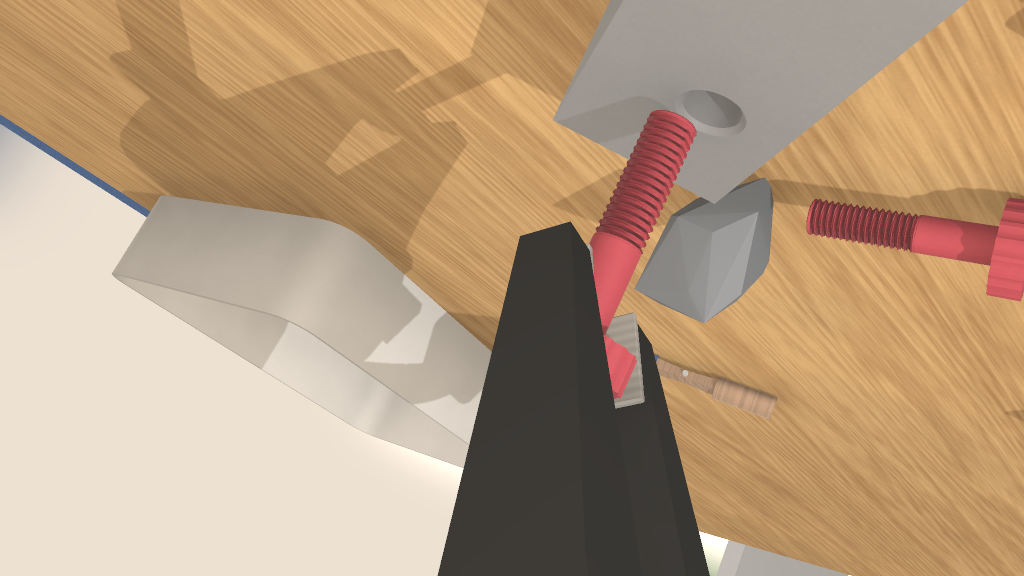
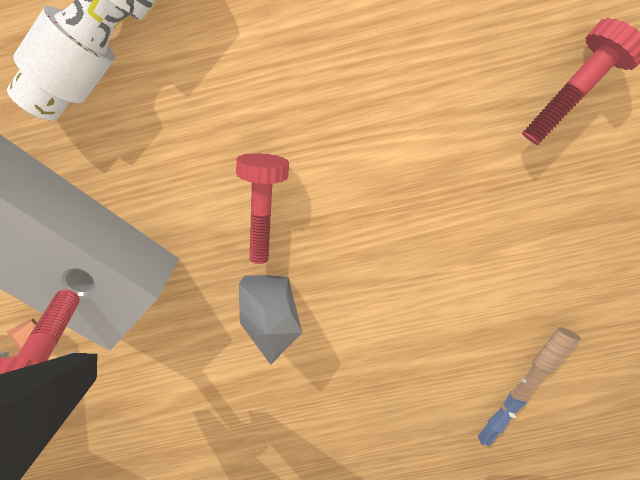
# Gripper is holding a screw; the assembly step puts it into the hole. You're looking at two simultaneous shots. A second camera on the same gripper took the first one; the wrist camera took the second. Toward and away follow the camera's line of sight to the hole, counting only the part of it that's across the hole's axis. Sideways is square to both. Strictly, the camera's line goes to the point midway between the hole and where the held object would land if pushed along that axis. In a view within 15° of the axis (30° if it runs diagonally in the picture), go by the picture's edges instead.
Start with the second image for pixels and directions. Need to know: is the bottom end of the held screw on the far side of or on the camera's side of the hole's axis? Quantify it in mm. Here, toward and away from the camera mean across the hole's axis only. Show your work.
The second image: tip at [67, 297], hole at [78, 282]
The first image: tip at [673, 123], hole at [710, 113]
Let g be the gap along the axis, d the offset away from the second image's camera, and s the offset to the right in the second image
s ≈ 0.8 mm
In the second image it looks 6.0 mm out along the axis: 0.66 g + 0.75 d = 6.0
In the first image it looks 3.2 mm out along the axis: 0.84 g - 0.14 d + 0.52 s = 3.2
Solving: g = 4.1 mm, d = 4.4 mm
=> Far side, 4.4 mm

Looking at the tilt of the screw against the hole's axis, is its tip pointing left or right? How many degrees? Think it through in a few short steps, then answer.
Tip at [67, 297]
20 mm back along its center line: [43, 339]
If it were straight, that would be at [35, 335]
The difference has a component of 9.4 px right
At about 3.52 px/mm, that's 9.4 / 3.52 = 2.7 mm
Its back end leans asin(2.7 / 20) = 8° that way, so its tip points left
=> Left, 8°
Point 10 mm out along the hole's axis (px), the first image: [687, 167]
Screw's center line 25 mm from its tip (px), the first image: [606, 267]
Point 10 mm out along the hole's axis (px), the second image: [63, 298]
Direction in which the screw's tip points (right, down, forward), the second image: [-0.14, -0.52, 0.84]
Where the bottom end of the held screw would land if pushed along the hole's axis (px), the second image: [73, 291]
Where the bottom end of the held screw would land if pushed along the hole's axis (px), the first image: [682, 102]

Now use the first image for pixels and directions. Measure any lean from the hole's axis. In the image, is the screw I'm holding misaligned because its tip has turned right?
Yes
